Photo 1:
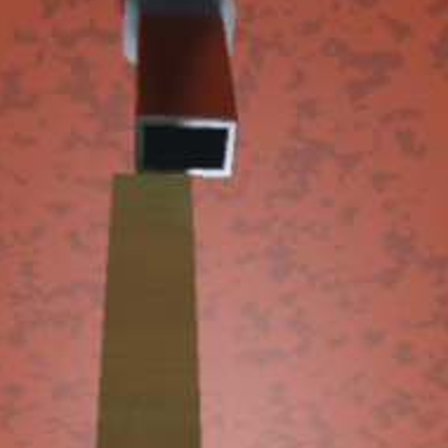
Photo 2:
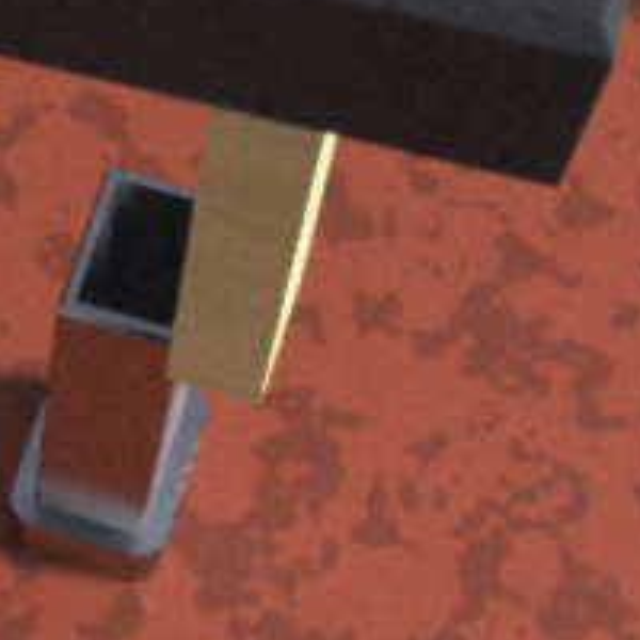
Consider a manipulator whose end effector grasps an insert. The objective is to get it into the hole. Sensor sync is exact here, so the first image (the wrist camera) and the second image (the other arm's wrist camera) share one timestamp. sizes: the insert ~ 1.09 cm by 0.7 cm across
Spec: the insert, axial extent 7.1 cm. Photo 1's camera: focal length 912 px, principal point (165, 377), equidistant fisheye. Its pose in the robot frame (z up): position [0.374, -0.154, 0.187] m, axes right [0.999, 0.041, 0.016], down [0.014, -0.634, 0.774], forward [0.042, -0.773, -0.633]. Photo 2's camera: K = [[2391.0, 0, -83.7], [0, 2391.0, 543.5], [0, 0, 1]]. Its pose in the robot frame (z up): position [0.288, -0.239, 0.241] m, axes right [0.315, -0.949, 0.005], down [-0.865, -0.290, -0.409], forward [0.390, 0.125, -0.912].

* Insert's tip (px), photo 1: (151, 194)
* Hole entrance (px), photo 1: (185, 148)
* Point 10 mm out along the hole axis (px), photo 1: (187, 195)
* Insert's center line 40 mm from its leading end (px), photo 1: (148, 422)
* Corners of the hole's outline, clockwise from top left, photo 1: (144, 124), (229, 127), (224, 171), (142, 168)
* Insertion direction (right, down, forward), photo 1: [-0.02, -0.77, 0.63]
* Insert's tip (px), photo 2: (233, 328)
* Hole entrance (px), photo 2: (144, 252)
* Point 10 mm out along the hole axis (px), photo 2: (157, 178)
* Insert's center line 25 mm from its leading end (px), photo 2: (273, 138)
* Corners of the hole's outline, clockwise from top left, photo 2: (118, 178), (212, 204), (171, 328), (75, 301)
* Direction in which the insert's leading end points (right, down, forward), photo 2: [0.02, 0.40, 0.92]
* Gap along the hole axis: 0 mm
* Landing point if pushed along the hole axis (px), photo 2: (232, 330)
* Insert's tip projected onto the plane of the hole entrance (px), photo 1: (151, 193)

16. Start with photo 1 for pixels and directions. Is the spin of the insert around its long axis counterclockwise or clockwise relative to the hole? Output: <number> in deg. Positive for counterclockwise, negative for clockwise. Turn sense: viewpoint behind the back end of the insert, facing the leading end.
-1

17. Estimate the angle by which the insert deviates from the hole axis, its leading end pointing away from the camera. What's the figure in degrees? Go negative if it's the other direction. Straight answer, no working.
1

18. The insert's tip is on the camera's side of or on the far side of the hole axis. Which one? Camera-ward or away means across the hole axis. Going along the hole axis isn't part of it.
Far side

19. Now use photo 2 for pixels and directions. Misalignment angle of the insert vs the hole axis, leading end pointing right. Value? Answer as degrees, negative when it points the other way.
1

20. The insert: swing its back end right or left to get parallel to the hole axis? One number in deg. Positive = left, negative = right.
-1

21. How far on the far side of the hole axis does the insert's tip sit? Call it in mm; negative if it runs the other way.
-5
